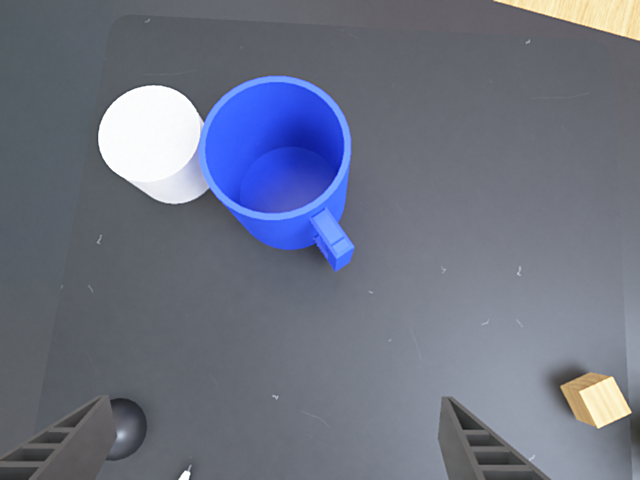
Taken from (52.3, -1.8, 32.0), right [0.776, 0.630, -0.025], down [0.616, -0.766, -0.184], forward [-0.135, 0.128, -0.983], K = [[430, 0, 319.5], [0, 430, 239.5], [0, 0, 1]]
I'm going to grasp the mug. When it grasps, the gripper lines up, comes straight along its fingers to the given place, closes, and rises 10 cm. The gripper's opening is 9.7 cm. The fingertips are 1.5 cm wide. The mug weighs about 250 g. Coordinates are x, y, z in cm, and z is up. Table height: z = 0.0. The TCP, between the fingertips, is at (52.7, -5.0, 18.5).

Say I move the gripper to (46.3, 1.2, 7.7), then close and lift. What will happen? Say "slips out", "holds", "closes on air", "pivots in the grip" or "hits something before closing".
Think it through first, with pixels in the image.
Open fingertips: (200, 214) and (366, 212)
Their height above the table: 7.7 cm
Way in: clear.
The fingers overlap it by 2.2 cm from their tips.
Width at the pads: 7.0 cm
Once gripped, the pads press on it head-on.
Weight: about 250 g
Center of mass: (289, 185)
The pads can hold that.
Answer: holds
